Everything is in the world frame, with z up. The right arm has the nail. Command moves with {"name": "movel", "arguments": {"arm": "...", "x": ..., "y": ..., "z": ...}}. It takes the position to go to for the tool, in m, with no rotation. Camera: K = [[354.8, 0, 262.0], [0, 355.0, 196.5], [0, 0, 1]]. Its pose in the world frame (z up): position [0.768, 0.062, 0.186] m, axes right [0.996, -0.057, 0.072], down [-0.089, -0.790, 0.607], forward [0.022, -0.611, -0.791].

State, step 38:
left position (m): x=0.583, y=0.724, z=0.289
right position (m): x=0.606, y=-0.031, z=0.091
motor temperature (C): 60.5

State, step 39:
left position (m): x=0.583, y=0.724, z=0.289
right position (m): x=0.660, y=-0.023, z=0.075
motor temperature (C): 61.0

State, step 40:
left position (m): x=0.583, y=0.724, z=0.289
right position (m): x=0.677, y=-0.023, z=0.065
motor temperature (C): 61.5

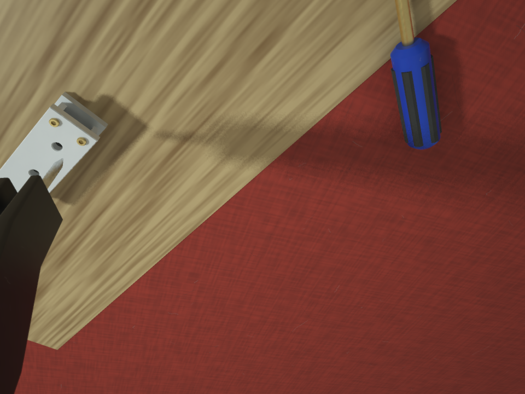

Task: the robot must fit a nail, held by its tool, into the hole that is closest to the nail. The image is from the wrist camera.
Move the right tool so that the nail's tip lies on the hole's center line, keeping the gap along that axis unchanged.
{"name": "movel", "arguments": {"arm": "right", "x": 0.670, "y": -0.023, "z": 0.065}}

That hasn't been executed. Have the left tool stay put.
{"name": "movel", "arguments": {"arm": "left", "x": 0.583, "y": 0.724, "z": 0.289}}

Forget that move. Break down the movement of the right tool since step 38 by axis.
x=0.071, y=0.008, z=-0.026
